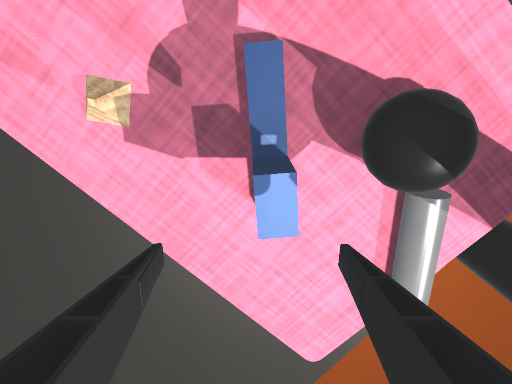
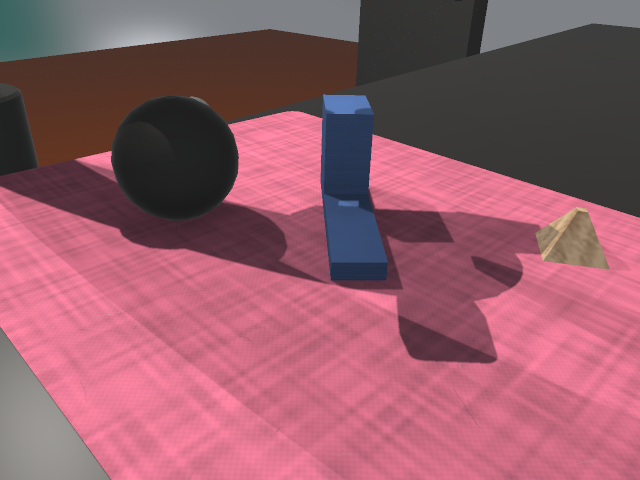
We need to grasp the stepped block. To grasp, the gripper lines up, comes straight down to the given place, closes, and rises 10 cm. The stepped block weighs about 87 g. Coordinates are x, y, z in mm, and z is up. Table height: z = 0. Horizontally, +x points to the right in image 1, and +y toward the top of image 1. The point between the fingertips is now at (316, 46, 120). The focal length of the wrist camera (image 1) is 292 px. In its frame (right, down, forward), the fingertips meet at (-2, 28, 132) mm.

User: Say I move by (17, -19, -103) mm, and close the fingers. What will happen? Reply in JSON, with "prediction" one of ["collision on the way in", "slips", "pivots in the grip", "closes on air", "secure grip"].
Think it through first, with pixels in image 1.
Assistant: Open fingertips: (223, 209) and (321, 209)
Their height above the table: 17 mm
Way in: clear.
The fingers overlap it by 43 mm from their tips.
Width at the pads: 27 mm
Once gripped, the pads press on it head-on.
Weight: about 87 g
Center of mass: (271, 170), 35 mm horizontally from the middle of where it's gripped
The pads can hold that.
Answer: {"prediction": "secure grip"}
